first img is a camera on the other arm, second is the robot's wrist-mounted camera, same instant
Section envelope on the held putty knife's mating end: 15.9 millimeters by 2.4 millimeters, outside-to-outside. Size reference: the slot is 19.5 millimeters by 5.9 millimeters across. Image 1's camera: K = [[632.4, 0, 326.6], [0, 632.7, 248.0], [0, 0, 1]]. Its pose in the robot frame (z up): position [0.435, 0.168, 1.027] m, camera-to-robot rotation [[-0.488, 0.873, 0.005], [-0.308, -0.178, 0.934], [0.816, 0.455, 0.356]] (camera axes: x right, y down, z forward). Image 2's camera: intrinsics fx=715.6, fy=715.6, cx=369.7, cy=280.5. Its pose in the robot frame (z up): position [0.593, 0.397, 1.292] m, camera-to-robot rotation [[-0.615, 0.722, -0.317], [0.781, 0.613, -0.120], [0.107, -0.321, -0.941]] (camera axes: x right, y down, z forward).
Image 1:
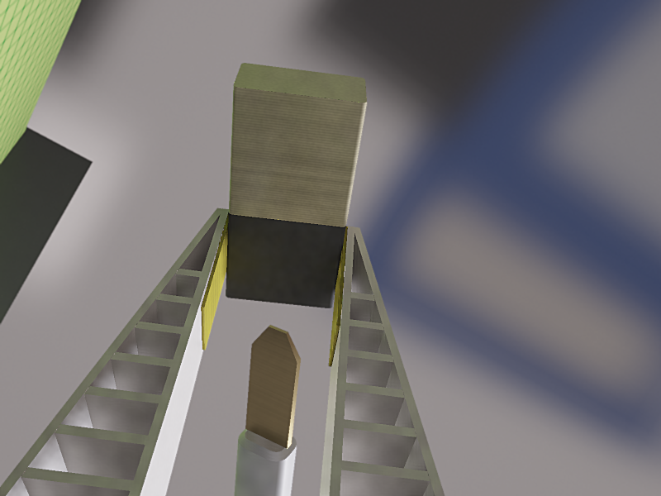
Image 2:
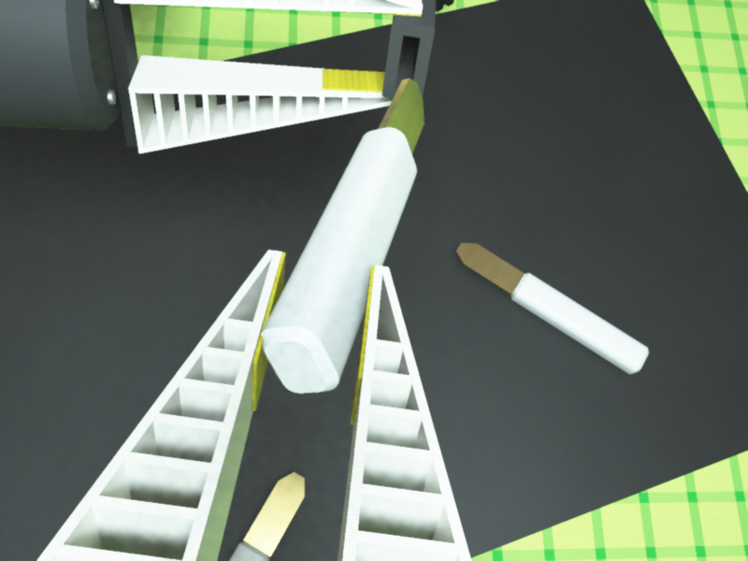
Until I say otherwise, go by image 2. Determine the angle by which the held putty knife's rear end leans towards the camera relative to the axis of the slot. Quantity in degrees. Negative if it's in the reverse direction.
1.4
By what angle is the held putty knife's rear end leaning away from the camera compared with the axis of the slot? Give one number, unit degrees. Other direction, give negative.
-1.4
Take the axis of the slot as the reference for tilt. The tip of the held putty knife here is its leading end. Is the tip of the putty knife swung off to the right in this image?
Yes.
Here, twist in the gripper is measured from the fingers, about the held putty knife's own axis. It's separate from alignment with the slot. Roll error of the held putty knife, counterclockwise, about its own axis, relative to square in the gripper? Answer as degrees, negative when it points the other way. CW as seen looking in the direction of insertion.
27.4
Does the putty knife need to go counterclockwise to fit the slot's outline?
No
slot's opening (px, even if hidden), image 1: (281, 285)
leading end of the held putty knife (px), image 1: (278, 329)
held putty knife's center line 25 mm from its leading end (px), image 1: (271, 396)
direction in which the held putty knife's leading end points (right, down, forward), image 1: [0.11, -0.89, -0.44]
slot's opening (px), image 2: (407, 63)
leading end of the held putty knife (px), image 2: (418, 91)
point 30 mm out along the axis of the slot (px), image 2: (403, 105)
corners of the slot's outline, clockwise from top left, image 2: (403, 35), (420, 37), (411, 90), (395, 87)
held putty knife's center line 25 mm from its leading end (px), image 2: (402, 127)
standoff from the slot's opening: 20 mm
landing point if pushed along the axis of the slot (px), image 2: (419, 64)
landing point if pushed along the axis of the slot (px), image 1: (283, 275)
